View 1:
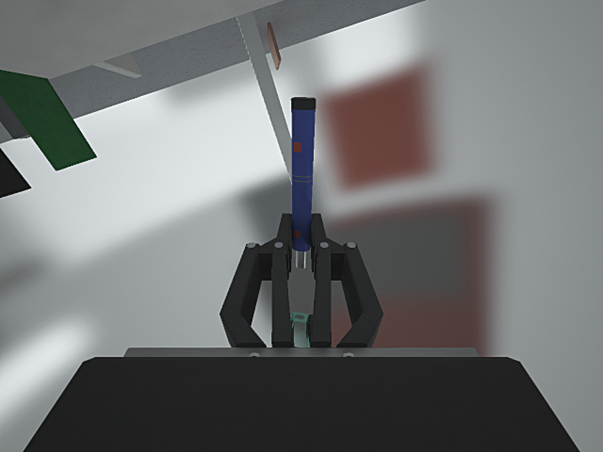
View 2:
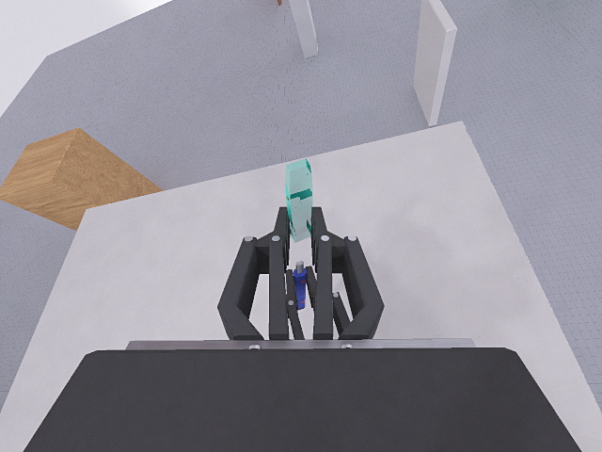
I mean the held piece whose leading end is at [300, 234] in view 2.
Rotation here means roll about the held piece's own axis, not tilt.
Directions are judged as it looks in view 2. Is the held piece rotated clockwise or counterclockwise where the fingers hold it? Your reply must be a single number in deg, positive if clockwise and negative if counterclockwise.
-24

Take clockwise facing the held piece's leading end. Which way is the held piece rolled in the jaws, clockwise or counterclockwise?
Clockwise

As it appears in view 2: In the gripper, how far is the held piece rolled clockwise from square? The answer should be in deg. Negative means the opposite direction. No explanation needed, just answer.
-24
